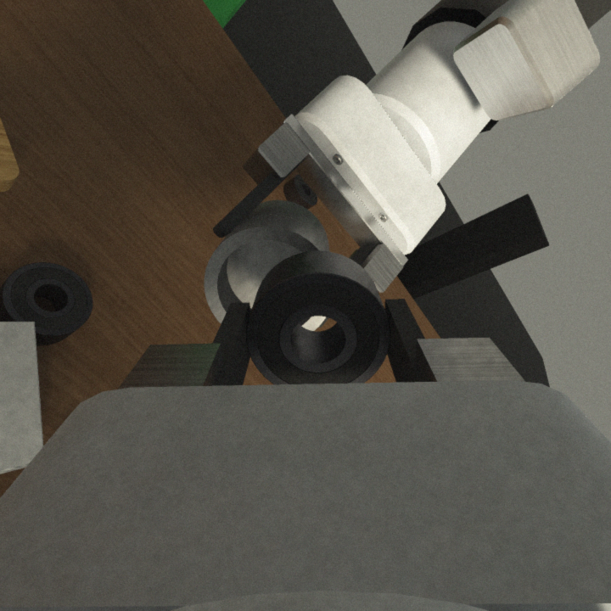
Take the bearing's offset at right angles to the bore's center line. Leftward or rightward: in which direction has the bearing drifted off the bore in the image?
Rightward

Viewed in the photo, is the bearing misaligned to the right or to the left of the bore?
Right

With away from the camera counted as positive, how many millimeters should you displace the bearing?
7.5 mm

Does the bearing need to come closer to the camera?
No.

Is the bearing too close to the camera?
Yes.
